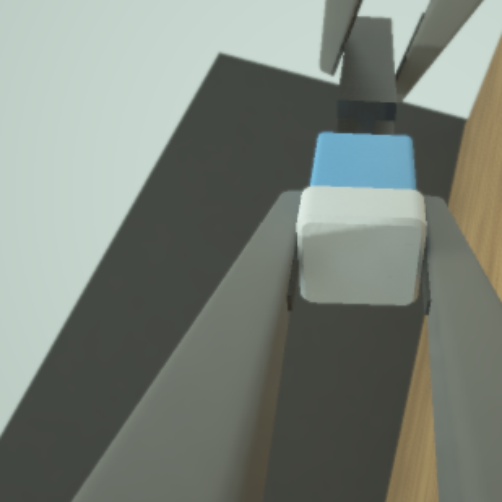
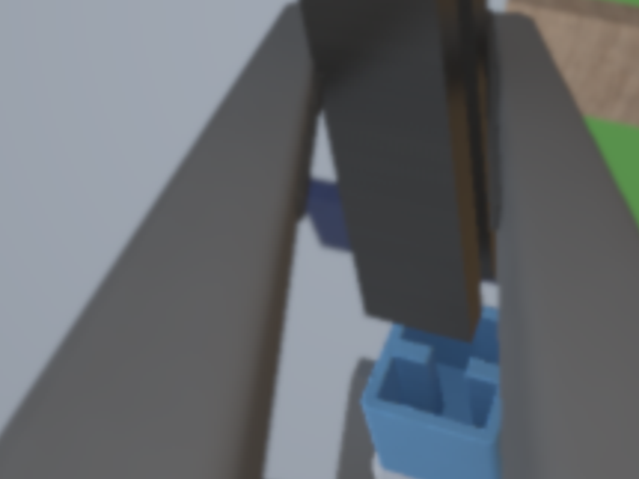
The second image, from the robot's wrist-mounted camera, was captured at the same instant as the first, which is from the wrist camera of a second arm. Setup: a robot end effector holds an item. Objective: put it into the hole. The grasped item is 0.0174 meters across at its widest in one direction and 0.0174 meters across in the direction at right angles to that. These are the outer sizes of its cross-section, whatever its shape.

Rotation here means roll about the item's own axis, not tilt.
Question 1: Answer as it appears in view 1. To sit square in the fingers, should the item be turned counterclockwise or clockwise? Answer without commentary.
Clockwise
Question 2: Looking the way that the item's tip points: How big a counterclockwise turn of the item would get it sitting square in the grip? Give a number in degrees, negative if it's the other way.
18.7
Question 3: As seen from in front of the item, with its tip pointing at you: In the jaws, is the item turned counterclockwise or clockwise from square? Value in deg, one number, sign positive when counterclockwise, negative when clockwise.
18.7
